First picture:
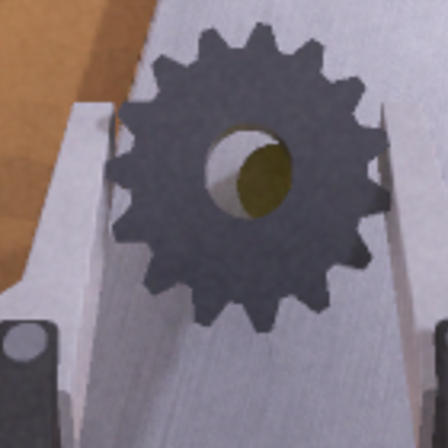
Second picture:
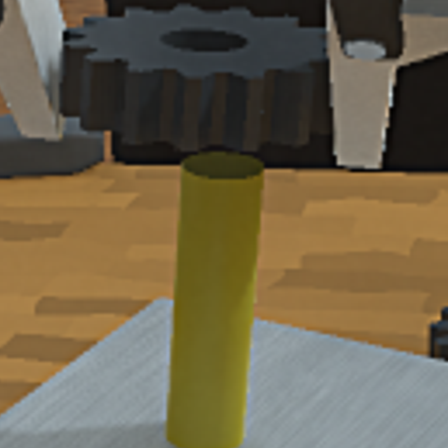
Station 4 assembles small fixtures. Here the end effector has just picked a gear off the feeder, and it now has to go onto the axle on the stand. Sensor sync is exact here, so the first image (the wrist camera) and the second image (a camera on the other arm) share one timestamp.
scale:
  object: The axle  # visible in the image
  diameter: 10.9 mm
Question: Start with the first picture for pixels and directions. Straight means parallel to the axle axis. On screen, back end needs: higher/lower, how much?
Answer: Lower, 2°
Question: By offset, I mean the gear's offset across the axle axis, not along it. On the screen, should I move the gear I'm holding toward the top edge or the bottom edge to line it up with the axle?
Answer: bottom
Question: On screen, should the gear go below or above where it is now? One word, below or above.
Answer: below
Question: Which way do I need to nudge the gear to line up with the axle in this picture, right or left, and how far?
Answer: Right, 4 mm
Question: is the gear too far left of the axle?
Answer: yes
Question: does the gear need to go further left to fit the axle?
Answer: no
